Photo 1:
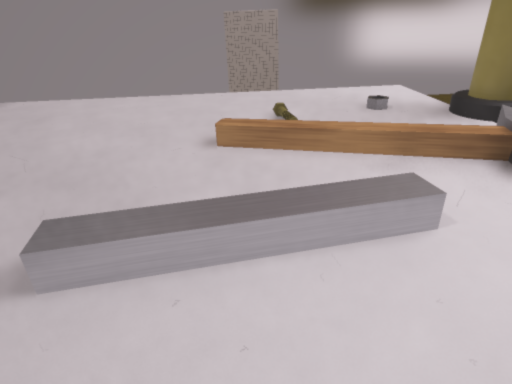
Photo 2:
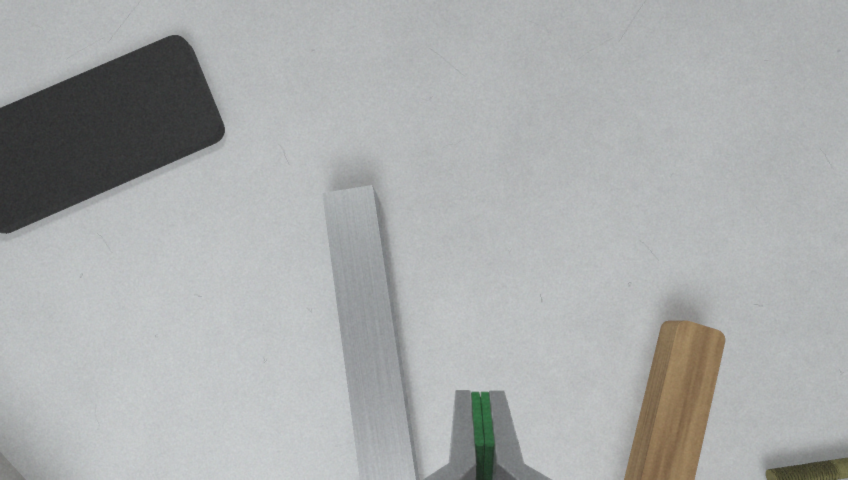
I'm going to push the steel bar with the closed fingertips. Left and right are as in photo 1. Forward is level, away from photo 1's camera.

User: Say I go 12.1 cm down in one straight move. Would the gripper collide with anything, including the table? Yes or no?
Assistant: No
